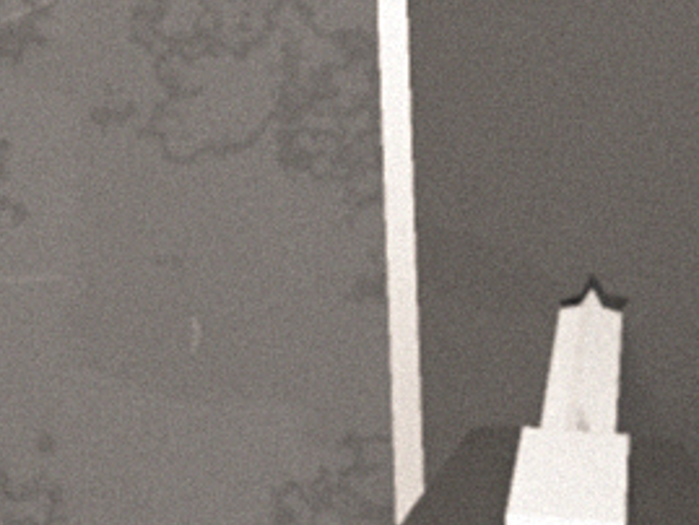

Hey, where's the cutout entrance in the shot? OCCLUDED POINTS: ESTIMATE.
(594, 312)
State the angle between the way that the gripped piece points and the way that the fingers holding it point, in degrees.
0.4°
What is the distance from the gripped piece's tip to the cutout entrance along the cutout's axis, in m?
0.0034 m
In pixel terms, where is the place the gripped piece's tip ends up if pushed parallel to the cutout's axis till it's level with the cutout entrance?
(592, 312)
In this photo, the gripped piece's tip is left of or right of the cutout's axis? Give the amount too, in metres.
left, 0.0003 m
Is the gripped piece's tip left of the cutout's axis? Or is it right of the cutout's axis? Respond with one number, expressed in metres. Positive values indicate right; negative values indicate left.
-0.0003
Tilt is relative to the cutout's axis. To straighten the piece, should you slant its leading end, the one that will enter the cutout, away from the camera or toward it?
away
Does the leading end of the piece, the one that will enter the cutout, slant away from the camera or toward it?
toward
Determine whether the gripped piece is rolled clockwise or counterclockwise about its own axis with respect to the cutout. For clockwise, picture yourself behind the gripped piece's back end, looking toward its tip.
clockwise
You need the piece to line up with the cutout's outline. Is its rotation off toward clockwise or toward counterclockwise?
It's off toward clockwise.
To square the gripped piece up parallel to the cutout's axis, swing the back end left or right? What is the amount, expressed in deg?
left, 2.3°
